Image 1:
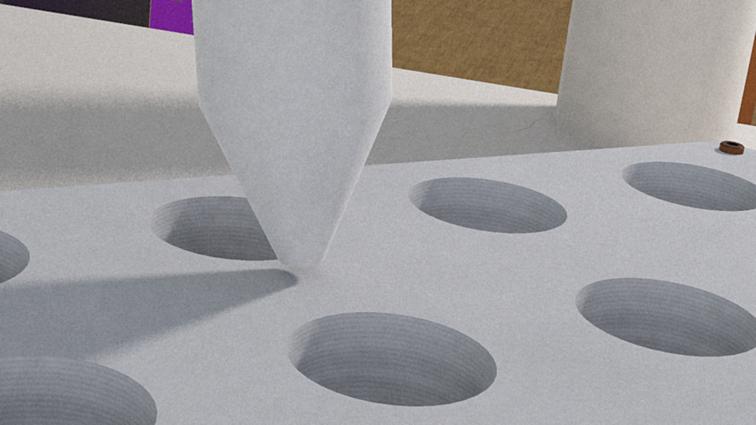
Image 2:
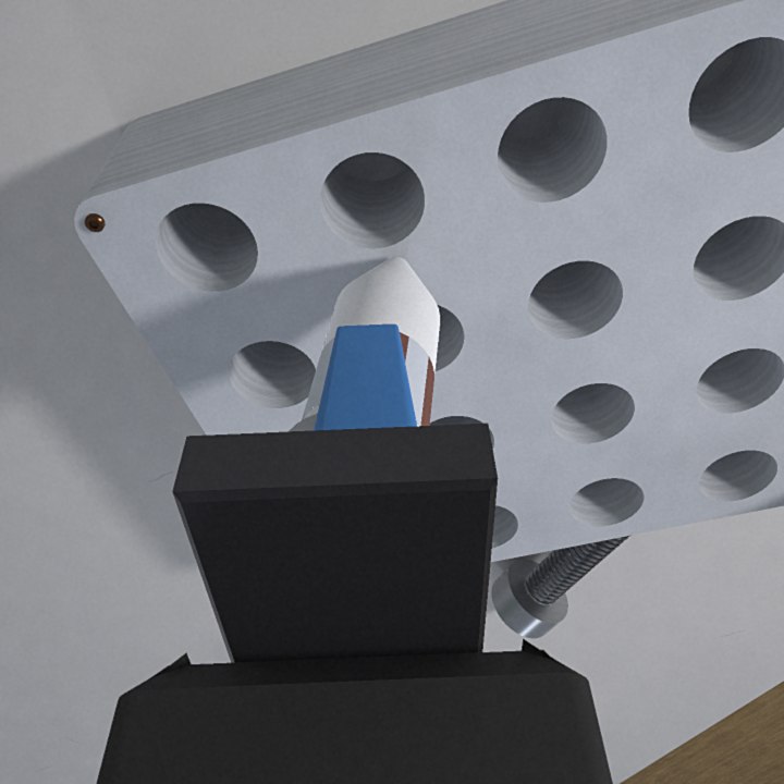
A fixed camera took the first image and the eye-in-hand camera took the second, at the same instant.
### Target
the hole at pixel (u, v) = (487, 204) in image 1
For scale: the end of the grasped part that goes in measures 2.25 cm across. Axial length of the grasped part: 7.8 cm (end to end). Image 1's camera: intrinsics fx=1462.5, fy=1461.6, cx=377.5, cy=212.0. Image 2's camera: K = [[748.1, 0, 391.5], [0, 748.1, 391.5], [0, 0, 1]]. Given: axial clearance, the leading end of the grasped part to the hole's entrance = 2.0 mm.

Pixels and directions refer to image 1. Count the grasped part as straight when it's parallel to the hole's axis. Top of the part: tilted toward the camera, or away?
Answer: Toward
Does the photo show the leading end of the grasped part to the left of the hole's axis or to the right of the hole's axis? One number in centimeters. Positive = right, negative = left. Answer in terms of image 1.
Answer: -2.3
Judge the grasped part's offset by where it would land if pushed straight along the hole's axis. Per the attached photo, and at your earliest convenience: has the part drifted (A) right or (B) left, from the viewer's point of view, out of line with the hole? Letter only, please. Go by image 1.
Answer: B
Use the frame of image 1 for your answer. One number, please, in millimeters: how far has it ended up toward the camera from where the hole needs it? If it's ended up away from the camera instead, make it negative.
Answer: +35 mm
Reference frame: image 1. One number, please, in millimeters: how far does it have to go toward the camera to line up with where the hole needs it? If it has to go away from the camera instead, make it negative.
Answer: -35 mm
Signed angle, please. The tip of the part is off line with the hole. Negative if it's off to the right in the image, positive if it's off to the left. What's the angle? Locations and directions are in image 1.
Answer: -7°
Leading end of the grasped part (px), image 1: (301, 257)
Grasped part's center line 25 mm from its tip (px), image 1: (294, 58)
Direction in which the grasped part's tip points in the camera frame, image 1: [0.01, 0.93, 0.37]
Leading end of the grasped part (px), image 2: (396, 267)
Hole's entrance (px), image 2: (552, 152)
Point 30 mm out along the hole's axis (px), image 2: (582, 221)
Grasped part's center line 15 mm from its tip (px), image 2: (389, 304)
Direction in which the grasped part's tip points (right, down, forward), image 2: [0.11, -0.66, 0.75]
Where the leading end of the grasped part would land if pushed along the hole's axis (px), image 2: (396, 262)
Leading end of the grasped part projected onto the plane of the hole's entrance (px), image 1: (299, 273)
